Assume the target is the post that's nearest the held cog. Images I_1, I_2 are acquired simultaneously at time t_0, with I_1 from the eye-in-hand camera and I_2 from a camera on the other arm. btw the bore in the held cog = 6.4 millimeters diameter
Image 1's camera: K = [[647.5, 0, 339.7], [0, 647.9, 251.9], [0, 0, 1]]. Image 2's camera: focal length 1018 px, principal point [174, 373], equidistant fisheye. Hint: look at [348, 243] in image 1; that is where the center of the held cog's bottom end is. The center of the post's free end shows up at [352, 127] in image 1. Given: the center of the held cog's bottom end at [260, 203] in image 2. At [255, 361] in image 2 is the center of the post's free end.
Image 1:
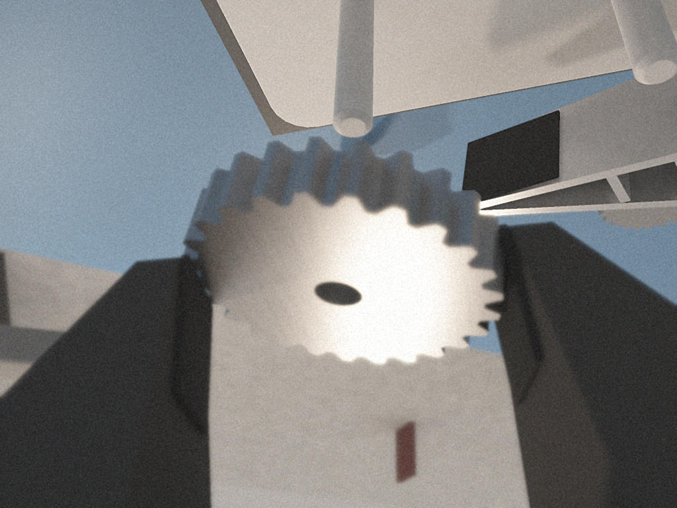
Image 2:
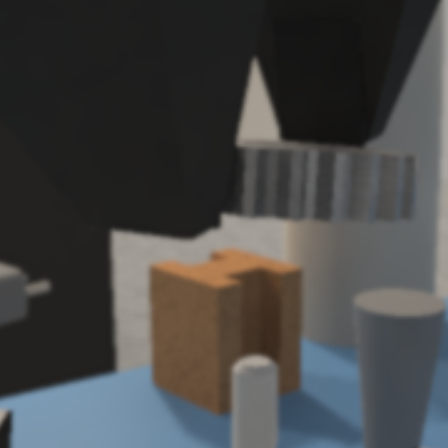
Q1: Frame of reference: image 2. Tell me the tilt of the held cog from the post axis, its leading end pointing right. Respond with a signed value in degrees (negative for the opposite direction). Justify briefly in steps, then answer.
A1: Leading end at [260, 203]
10 mm back along its center line: [265, 126]
If it were straight, that would be at [260, 127]
The difference has a component of 4.8 px right
At about 7.8 px/mm, that's 4.8 / 7.8 = 0.6 mm
Its rear end leans asin(0.6 / 10) = 3° that way, so its leading end points left
So: -3
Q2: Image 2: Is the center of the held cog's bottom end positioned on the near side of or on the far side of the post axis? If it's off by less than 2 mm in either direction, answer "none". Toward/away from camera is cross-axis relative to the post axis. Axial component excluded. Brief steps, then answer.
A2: Image 2: leading end at [260, 203], post at [255, 361]
Image 1: leading end at [348, 243], post at [352, 127]
Let g be the gap along the axis, d the offset away from image 2's camera, and s the offset to the right in image 2
s ≈ 0.6 mm
In image 2 it looks 20.5 mm out along the axis: 0.94 g + 0.34 d = 20.5
In image 1 it looks -0.1 mm across the axis (right is positive): -0.83 d - 0.55 s = -0.1
Solving: g = 21.9 mm, d = -0.3 mm
So: none
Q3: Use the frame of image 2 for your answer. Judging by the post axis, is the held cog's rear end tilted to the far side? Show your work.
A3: If it were straight, the held cog would be seen about 79° from end-on
It's seen about 85° from end-on
Its rear end leans 85 - 79 = 6° to the far side, so its leading end points to the near side
So: yes
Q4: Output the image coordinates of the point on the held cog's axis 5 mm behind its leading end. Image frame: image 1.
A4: [342, 275]
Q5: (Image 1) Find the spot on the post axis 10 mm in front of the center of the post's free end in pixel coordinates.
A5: [350, 178]
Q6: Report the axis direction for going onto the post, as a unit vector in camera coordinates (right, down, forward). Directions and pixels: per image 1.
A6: [0.04, -0.83, 0.55]
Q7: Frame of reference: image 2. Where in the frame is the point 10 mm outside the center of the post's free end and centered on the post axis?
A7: [255, 290]
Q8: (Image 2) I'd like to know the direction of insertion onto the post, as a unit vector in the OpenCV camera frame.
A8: [0.02, 0.93, 0.35]
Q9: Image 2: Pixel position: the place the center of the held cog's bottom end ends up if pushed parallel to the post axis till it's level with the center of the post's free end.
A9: [260, 362]
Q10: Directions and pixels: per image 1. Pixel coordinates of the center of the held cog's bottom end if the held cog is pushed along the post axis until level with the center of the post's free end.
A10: [352, 124]
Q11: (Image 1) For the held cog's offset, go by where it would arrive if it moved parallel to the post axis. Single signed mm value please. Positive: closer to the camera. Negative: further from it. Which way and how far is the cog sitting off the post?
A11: 0.7
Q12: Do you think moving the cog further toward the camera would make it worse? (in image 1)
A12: Yes
